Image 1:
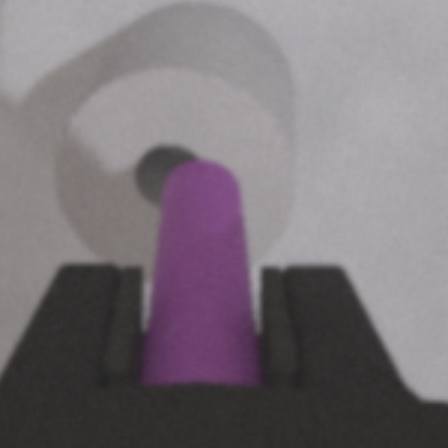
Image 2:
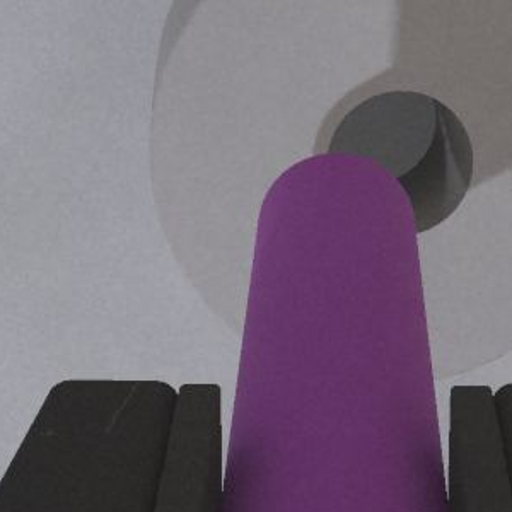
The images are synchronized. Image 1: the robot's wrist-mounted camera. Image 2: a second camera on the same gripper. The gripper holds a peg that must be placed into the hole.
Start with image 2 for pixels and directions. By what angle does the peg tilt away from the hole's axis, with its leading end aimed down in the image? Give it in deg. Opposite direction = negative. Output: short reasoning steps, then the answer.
Leading end at (336, 224)
30 mm back along its center line: (335, 382)
If it were straight, that would be at (376, 327)
The difference has a component of 55.3 px down in the image
At about 14.47 px/mm, that's 55.3 / 14.47 = 3.8 mm
Its rear end leans asin(3.8 / 30) = 7° that way, so its leading end points up in the image
Final answer: -7

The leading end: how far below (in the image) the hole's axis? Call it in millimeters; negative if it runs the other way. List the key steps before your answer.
Leading end at (336, 224), hole at (400, 163)
Gap along the axis ≈ 11.1 mm
Pushed straight in, it lands at (325, 195)
Its miss has a component of 30.6 px down in the image
Scale that way ≈ 10.87 px/mm
Offset = 30.6 / 10.87 = 2.8 mm
Final answer: +2.8

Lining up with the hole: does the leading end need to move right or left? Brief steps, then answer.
Leading end at (336, 224), hole at (400, 163)
Gap along the axis ≈ 11.1 mm
Pushed straight in, it lands at (325, 195)
Its miss has a component of 74.3 px left
Scale that way ≈ 11.01 px/mm
Offset = 74.3 / 11.01 = 6.7 mm
Final answer: Right

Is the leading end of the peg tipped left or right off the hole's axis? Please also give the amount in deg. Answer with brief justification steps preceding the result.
Leading end at (336, 224)
30 mm back along its center line: (335, 382)
If it were straight, that would be at (376, 327)
The difference has a component of 40.4 px left
At about 14.86 px/mm, that's 40.4 / 14.86 = 2.7 mm
Its rear end leans asin(2.7 / 30) = 5° that way, so its leading end points right
Final answer: 5° right
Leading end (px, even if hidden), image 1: (202, 195)
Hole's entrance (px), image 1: (170, 177)
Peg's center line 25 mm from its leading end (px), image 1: (201, 260)
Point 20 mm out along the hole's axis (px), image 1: (155, 235)
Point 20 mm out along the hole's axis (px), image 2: (431, 213)
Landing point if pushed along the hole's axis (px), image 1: (208, 165)

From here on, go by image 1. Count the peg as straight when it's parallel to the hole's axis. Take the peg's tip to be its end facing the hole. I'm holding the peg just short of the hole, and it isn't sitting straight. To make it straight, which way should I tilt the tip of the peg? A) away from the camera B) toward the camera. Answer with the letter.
B

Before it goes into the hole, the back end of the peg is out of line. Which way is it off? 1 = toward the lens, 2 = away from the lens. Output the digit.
1
